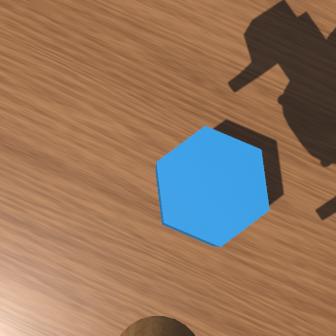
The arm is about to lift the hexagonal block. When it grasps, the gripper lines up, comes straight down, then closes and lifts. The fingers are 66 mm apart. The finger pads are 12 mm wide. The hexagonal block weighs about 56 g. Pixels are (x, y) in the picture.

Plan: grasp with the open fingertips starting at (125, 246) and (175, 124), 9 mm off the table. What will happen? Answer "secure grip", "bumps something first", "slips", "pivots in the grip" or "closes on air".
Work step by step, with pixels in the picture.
Way in: clear.
The fingers overlap it by 21 mm from their tips.
They meet a corner or a slope.
That's too steep for friction to hold.
Answer: slips
